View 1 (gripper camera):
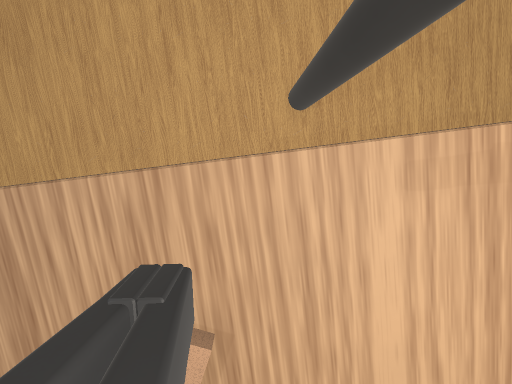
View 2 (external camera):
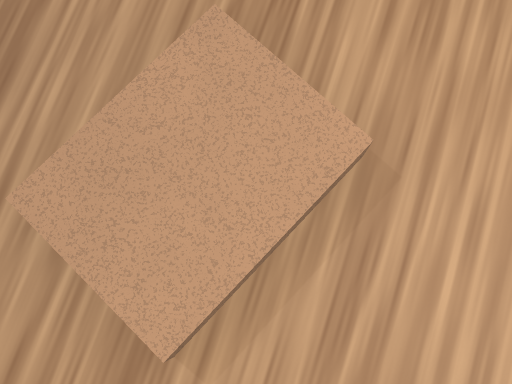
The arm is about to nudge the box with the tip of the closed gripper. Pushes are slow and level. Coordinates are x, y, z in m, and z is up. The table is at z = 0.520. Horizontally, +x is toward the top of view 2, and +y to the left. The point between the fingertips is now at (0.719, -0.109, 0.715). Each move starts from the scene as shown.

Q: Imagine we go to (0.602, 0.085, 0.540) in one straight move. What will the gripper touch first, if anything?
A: The box

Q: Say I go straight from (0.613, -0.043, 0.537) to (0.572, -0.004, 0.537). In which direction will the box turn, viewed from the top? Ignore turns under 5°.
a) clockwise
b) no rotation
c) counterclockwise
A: a

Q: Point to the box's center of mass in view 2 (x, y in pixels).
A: (194, 176)
